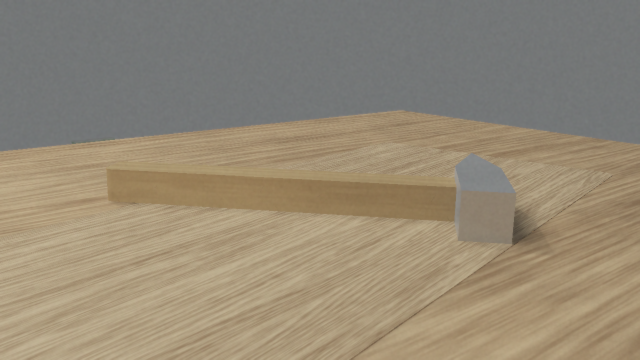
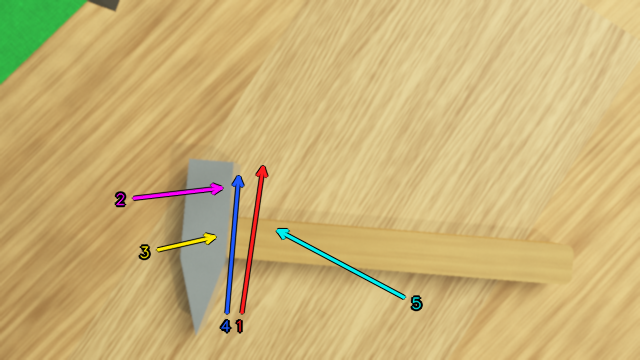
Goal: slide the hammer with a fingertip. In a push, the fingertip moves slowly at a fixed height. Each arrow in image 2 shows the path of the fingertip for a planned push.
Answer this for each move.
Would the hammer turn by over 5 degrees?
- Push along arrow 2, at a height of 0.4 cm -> Yes.
